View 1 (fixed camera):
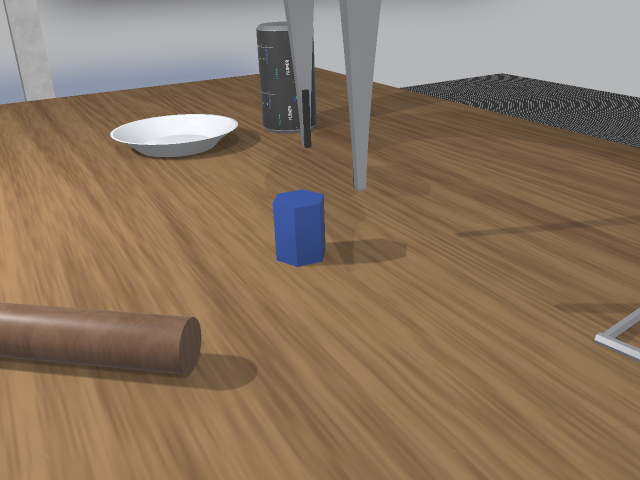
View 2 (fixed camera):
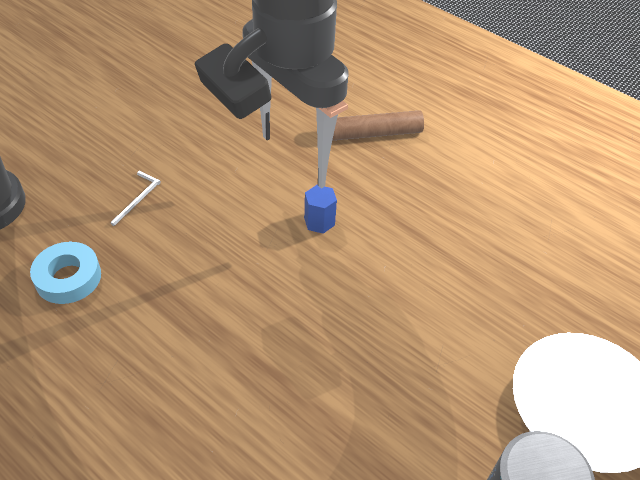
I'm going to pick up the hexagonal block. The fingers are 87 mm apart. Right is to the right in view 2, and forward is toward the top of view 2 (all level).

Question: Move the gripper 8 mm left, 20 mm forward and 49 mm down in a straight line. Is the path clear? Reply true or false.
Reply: false
